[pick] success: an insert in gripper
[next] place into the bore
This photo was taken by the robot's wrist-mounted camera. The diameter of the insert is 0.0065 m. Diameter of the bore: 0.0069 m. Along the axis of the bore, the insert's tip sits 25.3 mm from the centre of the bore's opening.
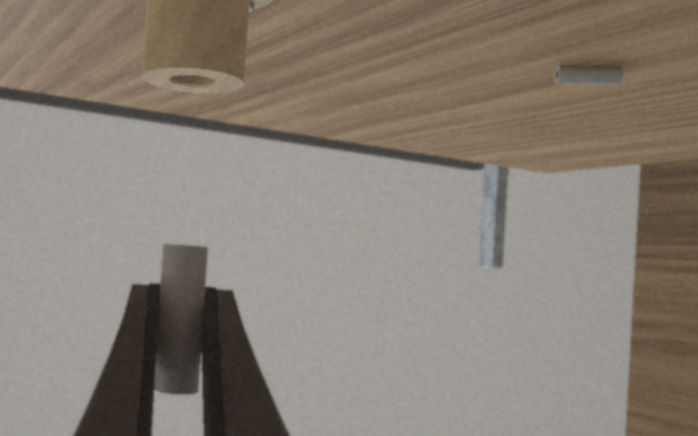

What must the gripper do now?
Move the insert 6 mm farther from the camera. Then guide it straight in.
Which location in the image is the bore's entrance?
(193, 81)
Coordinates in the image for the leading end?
(185, 246)
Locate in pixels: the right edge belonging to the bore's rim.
(215, 83)
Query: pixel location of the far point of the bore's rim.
(193, 86)
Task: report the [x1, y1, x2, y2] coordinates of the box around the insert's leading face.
[163, 244, 208, 247]
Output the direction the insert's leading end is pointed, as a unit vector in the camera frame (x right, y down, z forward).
[0.07, -1.00, 0.04]
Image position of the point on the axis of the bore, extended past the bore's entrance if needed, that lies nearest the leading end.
(182, 246)
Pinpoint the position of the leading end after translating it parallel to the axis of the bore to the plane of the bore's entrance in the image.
(196, 71)
